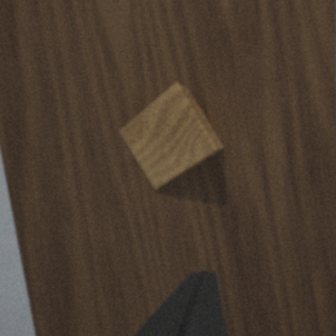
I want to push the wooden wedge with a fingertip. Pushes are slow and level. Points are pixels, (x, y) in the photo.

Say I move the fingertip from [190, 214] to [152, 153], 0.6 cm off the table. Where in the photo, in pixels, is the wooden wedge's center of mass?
[177, 133]

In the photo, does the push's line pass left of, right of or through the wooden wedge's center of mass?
Left of it

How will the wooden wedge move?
It slides, and turns clockwise by about 35° (seen from above).
